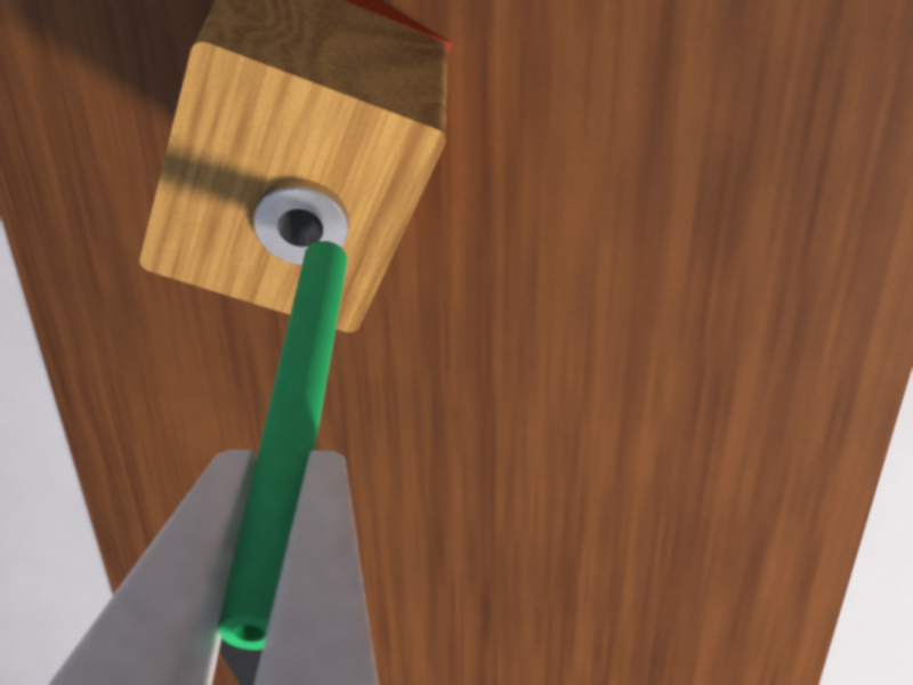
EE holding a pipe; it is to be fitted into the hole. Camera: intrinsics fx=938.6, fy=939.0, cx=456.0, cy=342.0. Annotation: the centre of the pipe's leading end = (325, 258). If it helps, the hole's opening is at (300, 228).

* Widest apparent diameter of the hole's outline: 47 px
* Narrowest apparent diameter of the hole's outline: 37 px
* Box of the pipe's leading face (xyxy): [304, 240, 347, 275]
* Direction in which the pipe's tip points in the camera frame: [0.02, -0.67, 0.74]
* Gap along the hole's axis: 10.5 mm
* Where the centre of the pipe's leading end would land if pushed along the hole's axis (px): (331, 228)
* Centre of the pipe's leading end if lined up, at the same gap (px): (294, 257)
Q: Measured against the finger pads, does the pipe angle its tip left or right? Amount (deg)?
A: Right, 1 deg
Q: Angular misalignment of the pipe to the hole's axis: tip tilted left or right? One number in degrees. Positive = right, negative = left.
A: 1
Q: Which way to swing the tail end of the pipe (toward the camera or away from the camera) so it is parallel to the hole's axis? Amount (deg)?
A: 0 deg
